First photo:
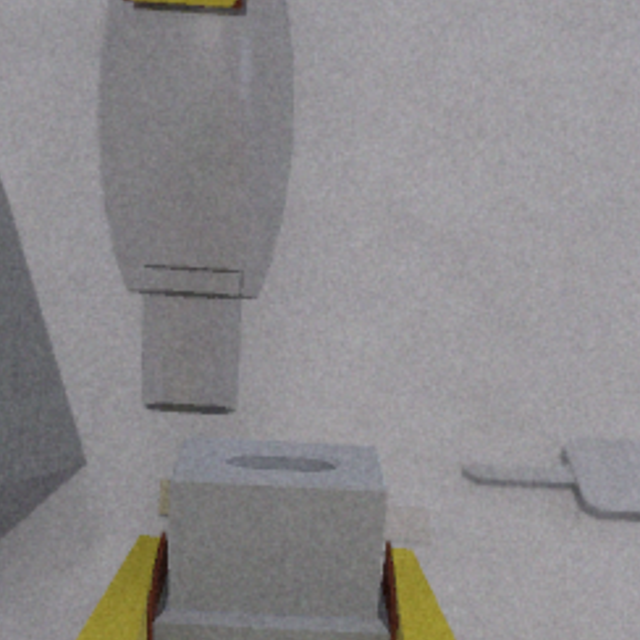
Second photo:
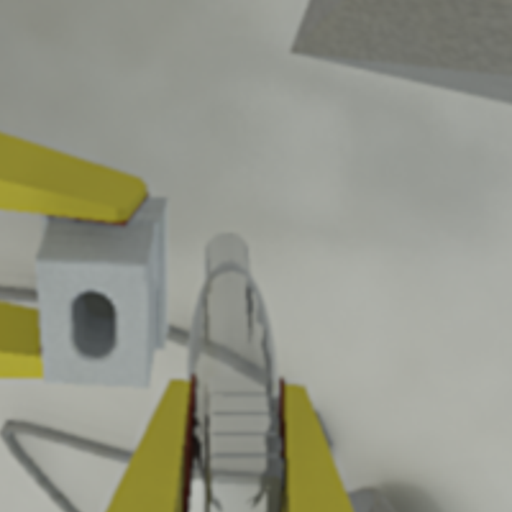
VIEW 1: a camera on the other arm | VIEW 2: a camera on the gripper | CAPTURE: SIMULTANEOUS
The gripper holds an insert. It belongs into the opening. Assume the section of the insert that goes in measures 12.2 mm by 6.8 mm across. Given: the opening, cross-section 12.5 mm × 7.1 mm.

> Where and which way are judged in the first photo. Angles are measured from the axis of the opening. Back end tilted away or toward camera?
away

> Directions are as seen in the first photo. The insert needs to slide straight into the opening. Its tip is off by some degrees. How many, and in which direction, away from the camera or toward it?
3 degrees, toward the camera.

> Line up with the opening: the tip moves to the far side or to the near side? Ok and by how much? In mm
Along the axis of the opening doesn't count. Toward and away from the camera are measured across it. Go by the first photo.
22 mm to the near side

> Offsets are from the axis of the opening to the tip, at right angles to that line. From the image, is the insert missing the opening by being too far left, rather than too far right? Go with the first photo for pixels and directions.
Yes

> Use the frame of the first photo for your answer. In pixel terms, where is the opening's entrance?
(280, 460)

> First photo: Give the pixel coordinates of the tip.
(189, 408)

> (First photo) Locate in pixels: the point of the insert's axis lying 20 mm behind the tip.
(193, 243)

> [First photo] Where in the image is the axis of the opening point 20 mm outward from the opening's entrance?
(289, 274)

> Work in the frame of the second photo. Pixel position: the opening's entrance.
(94, 326)

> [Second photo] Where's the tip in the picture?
(225, 267)

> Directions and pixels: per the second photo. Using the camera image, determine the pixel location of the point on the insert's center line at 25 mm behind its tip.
(230, 348)

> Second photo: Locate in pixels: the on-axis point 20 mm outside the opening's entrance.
(77, 392)

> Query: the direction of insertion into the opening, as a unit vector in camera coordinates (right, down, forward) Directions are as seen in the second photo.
[0.01, -0.60, 0.80]

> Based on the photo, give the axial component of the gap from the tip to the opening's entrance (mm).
0

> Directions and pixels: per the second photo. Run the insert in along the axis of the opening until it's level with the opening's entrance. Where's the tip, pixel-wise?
(225, 266)

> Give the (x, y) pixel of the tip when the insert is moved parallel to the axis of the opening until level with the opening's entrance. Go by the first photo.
(189, 411)
